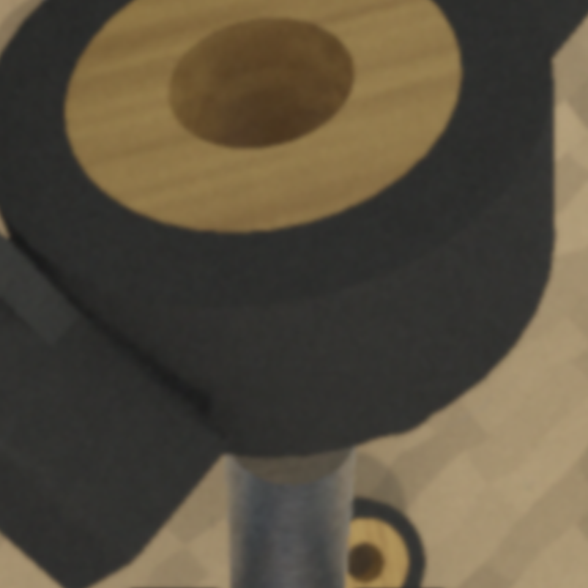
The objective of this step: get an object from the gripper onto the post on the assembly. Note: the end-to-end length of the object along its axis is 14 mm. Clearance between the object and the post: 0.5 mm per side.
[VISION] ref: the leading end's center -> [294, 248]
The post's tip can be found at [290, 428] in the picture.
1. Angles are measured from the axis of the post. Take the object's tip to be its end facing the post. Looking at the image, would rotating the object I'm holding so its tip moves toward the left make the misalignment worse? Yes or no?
No

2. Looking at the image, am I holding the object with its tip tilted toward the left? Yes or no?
No
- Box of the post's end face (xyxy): [224, 375, 356, 484]
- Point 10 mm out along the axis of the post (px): [292, 339]
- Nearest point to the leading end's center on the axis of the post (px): [294, 248]
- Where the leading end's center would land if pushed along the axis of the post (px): [290, 428]
